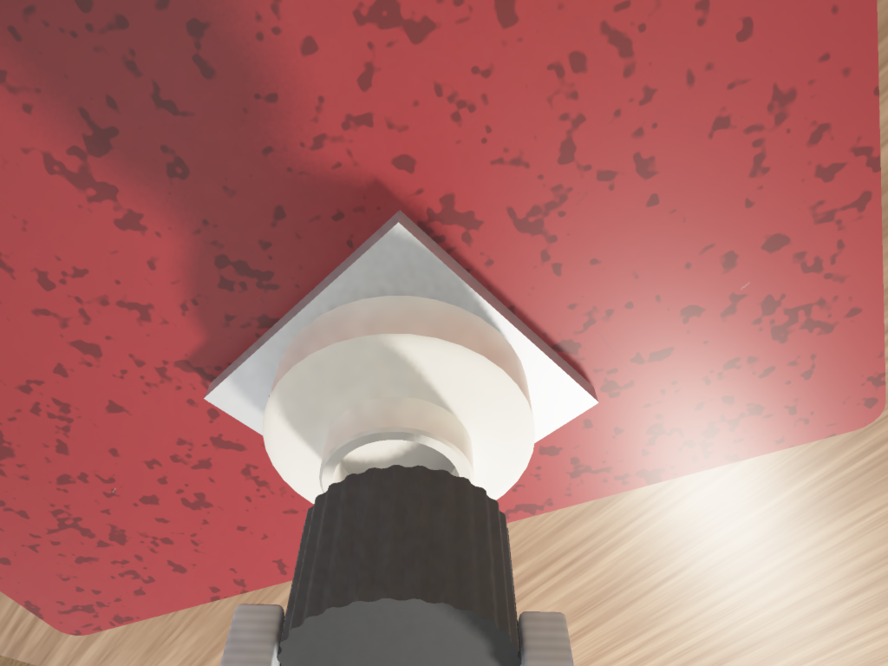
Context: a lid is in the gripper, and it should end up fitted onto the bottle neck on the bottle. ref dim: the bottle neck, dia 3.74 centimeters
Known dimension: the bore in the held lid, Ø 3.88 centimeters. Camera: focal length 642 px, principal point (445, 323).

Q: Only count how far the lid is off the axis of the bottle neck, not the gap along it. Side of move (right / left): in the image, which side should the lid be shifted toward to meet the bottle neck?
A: Left

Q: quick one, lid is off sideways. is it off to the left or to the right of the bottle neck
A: to the right

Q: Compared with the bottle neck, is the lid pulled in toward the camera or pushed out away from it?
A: Pulled in

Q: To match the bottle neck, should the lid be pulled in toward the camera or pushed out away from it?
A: Pushed out
